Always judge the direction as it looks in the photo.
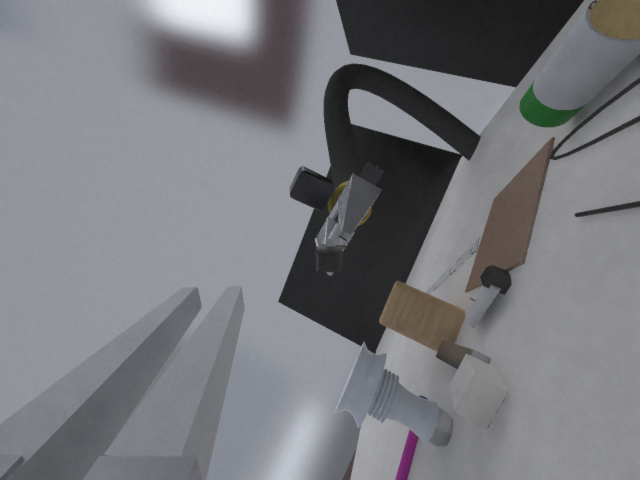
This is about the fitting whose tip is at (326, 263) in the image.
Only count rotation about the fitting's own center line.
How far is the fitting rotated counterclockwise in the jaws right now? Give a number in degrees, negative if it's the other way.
29.6
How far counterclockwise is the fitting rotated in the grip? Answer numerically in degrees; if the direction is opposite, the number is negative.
29.6
